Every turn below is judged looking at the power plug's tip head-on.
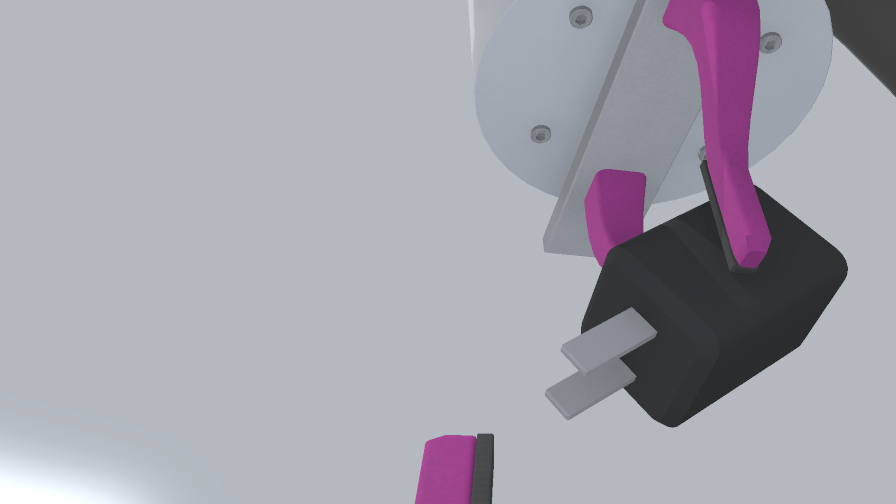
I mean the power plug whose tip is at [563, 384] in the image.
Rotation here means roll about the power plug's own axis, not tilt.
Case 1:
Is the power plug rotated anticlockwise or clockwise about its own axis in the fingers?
anticlockwise
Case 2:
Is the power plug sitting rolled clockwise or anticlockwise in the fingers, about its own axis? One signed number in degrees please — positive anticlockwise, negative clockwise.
5
